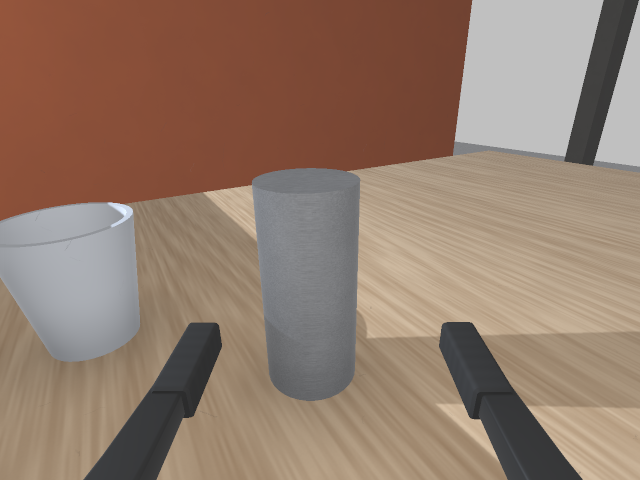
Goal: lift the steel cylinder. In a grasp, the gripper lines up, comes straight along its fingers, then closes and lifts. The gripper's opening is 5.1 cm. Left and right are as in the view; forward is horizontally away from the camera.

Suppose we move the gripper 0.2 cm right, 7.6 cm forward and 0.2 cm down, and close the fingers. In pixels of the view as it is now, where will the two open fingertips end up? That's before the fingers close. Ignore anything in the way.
(271, 226) and (389, 225)

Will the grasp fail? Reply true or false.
true
